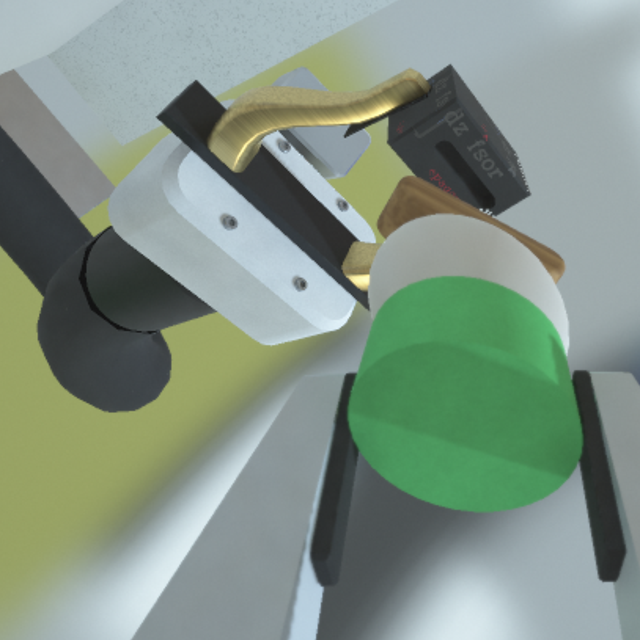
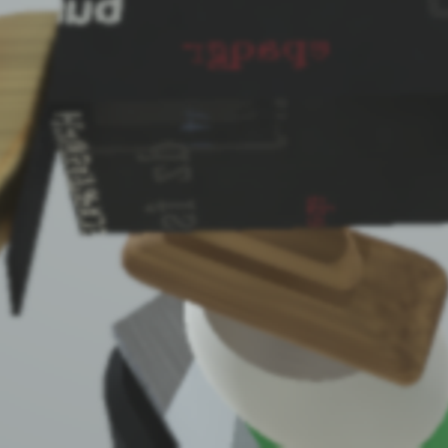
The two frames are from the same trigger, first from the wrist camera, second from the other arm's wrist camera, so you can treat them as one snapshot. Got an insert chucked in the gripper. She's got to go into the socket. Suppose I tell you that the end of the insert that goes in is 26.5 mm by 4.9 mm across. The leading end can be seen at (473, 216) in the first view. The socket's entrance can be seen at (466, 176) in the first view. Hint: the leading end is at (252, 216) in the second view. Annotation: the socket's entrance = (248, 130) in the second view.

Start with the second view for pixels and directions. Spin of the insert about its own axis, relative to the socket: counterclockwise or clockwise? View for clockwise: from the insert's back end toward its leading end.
Counterclockwise
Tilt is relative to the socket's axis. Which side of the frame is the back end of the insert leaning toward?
Right
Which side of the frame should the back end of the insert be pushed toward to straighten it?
Left
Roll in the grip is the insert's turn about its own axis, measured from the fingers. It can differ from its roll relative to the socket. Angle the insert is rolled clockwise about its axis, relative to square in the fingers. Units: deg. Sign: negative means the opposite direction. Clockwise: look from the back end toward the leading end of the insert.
30
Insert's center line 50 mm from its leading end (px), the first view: (469, 329)
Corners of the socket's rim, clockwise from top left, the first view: (431, 148), (447, 137), (499, 202), (484, 212)
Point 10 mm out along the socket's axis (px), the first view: (469, 195)
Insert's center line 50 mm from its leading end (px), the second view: (328, 362)
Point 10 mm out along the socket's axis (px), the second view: (250, 175)
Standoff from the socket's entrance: 20.3 mm
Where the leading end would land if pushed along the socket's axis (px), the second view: (248, 130)
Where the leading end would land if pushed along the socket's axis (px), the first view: (466, 176)
